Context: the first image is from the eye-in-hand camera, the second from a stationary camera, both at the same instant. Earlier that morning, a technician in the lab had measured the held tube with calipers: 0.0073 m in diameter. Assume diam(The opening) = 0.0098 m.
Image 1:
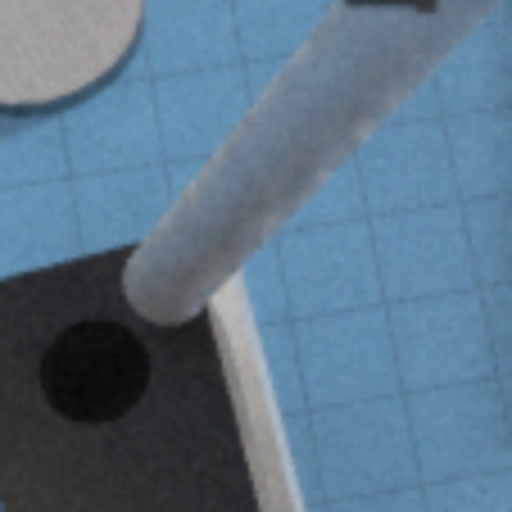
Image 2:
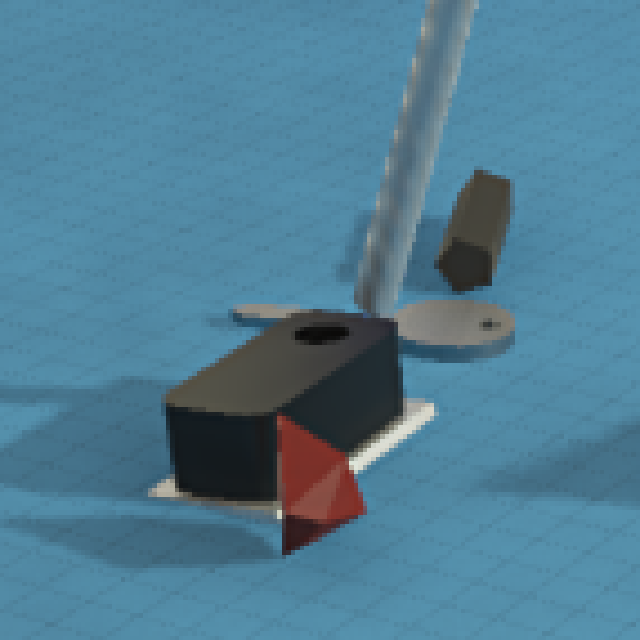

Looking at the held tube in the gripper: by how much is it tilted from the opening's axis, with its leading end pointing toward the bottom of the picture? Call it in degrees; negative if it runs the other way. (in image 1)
-1
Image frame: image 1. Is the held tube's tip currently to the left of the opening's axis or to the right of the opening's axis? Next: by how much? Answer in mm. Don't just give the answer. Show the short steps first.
Leading end at (165, 283), opening at (94, 371)
Gap along the axis ≈ 5.2 mm
Pushed straight in, it lands at (176, 303)
Its miss has a component of 77.6 px to the right
Scale that way ≈ 11.3 px/mm
Offset = 77.6 / 11.3 = 6.9 mm
So: Right, 6.9 mm
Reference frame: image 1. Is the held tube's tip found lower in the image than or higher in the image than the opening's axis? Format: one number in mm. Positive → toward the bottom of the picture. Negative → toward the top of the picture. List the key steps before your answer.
Leading end at (165, 283), opening at (94, 371)
Gap along the axis ≈ 5.2 mm
Pushed straight in, it lands at (176, 303)
Its miss has a component of 67.7 px toward the top of the picture
Scale that way ≈ 10.78 px/mm
Offset = 67.7 / 10.78 = 6.3 mm
So: -6.3
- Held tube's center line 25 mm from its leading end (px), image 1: (250, 187)
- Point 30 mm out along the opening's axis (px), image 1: (3, 250)
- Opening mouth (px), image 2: (321, 333)
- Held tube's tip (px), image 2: (373, 301)
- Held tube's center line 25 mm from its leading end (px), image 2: (405, 181)
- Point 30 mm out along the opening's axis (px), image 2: (303, 159)
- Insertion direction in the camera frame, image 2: [0.04, 0.85, 0.53]
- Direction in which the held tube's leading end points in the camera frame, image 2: [-0.29, 0.62, 0.73]
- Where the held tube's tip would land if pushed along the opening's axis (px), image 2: (376, 331)
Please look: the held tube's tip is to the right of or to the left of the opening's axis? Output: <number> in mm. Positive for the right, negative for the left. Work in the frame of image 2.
9.3
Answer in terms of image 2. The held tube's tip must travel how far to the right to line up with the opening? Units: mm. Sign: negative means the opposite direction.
-9.3
